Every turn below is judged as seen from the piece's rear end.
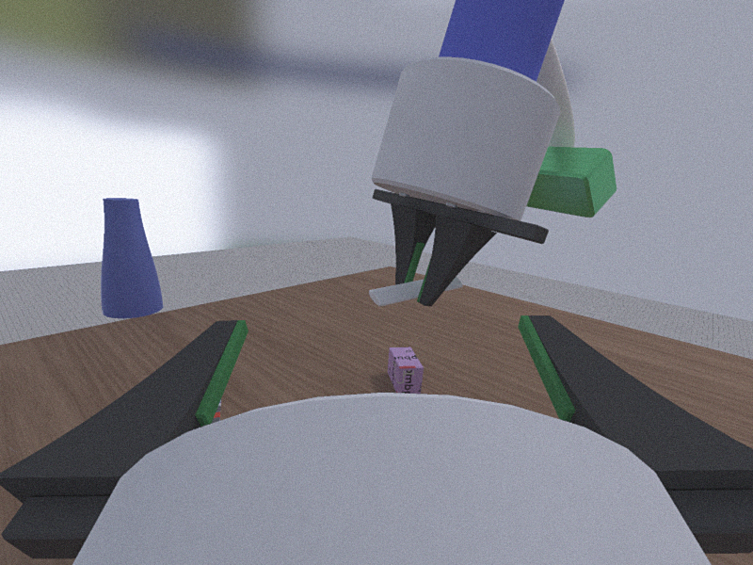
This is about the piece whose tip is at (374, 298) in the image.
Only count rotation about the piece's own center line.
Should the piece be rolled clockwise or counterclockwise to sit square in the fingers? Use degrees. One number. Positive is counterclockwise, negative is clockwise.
-17
